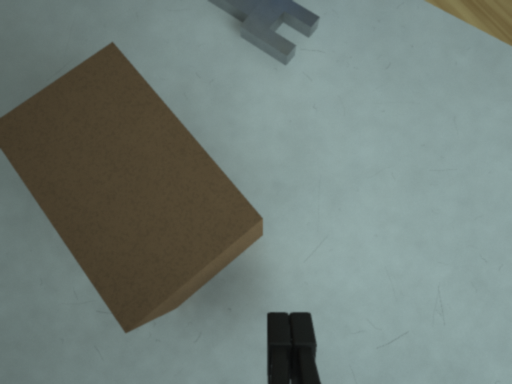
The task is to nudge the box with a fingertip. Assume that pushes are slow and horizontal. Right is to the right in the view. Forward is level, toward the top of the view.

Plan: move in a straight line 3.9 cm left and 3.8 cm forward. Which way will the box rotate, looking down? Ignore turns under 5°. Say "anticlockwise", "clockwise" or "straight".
straight
